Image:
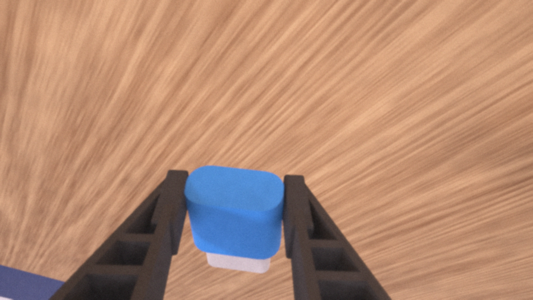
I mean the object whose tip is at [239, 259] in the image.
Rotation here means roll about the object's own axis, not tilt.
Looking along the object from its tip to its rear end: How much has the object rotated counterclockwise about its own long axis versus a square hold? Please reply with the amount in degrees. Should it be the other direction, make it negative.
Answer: +9.0
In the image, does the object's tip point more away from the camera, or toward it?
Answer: away
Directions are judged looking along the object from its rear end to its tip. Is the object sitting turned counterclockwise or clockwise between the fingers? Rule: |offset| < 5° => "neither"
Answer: clockwise
